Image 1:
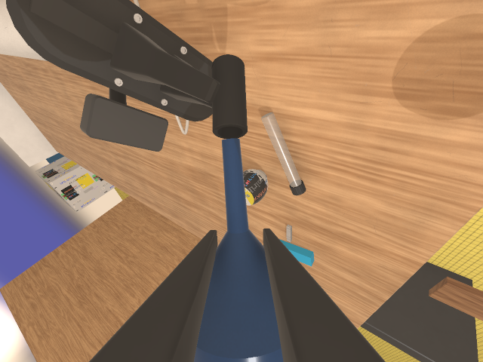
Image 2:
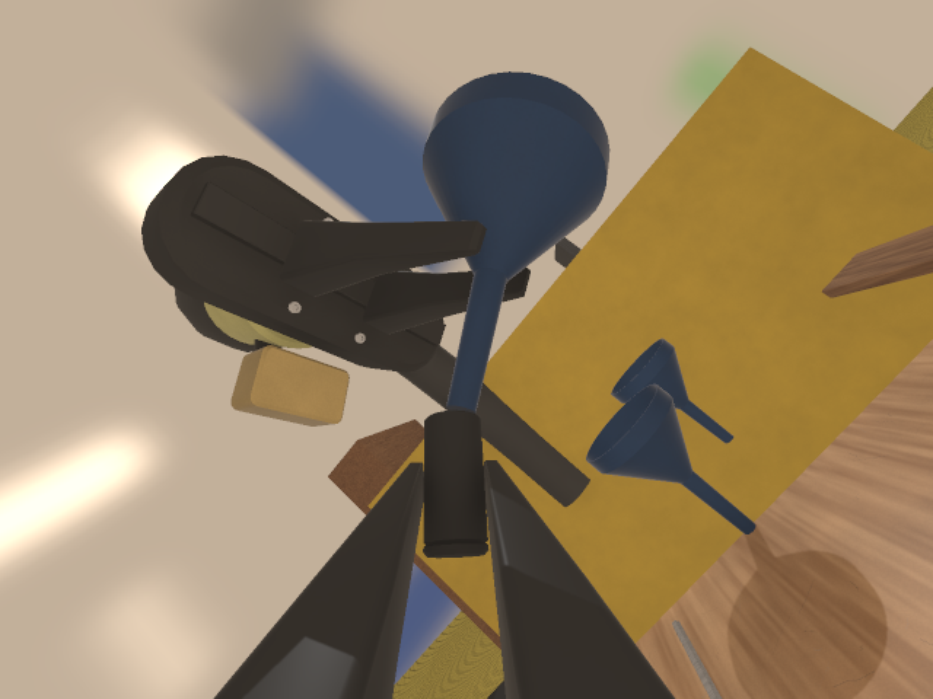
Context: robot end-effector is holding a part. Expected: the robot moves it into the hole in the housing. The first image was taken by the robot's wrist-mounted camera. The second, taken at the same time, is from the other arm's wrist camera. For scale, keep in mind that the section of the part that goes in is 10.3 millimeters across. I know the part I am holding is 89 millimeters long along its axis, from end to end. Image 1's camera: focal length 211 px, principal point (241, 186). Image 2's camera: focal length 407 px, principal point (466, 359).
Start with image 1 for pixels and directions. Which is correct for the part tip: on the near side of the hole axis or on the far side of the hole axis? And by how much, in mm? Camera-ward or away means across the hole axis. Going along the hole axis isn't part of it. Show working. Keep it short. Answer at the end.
Image 1: tip at (230, 139), hole at (230, 132)
Image 2: tip at (460, 409), hole at (452, 420)
Let g be the gap along the axis, d the offset away from image 1's camera, and s the offset to the right in image 1
s ≈ 0.2 mm
In image 1 it looks 3.2 mm out along the axis: 0.91 g + 0.42 d = 3.2
In image 2 it looks 2.3 mm across the axis (right is positive): 0.72 d + 0.69 s = 2.3
Solving: g = 2.1 mm, d = 3.0 mm
So: Far side, 3.0 mm
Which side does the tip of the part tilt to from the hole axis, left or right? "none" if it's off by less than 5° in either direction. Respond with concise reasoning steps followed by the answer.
Tip at (230, 139)
50 mm back along its center line: (239, 245)
If it were straight, that would be at (234, 254)
The difference has a component of 5.9 px right
At about 2.25 px/mm, that's 5.9 / 2.25 = 2.6 mm
Its back end leans asin(2.6 / 50) = 3° that way, so its tip points left
So: none
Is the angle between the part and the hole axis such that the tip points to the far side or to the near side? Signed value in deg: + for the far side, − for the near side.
-17
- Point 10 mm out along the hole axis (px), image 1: (230, 153)
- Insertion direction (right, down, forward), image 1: [-0.04, -0.98, 0.19]
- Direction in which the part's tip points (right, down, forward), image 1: [-0.08, -0.99, -0.11]
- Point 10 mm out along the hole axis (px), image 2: (451, 387)
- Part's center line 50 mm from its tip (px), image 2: (495, 256)
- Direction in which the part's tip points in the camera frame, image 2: [-0.21, 0.92, -0.33]
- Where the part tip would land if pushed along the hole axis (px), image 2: (461, 417)
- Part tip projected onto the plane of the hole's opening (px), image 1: (230, 135)
